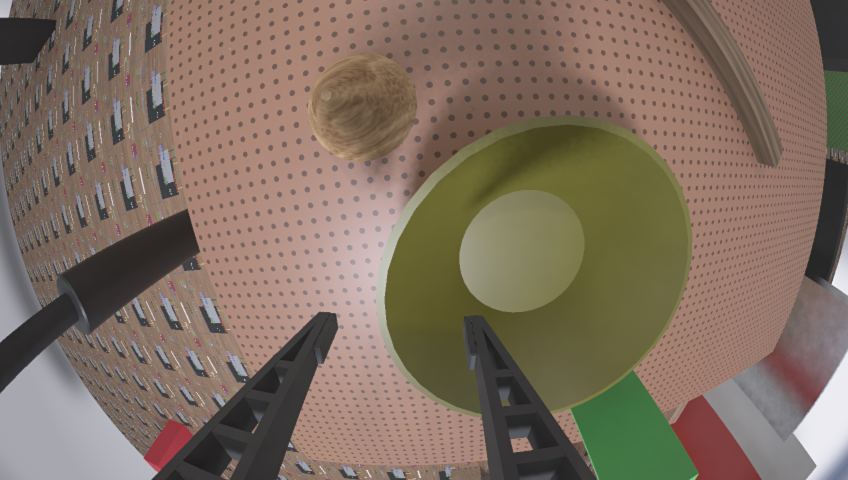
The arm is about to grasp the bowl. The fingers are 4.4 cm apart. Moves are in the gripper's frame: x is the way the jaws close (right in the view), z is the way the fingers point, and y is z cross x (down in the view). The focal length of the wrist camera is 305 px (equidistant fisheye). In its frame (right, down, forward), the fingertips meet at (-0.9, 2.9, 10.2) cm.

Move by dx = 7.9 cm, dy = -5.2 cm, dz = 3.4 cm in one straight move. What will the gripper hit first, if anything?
The bowl

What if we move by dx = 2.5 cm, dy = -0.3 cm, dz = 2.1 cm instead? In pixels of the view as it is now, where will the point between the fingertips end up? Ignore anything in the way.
(467, 285)

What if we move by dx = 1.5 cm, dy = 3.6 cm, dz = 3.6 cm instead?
(437, 338)

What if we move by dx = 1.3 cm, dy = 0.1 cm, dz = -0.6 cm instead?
(436, 335)

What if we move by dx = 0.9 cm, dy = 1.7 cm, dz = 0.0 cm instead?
(426, 358)

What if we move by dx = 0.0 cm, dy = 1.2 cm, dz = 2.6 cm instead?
(405, 309)

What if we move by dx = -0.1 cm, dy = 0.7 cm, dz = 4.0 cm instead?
(405, 285)

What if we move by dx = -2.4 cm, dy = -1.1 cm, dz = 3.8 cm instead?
(353, 252)

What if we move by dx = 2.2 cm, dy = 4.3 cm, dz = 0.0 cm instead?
(454, 401)
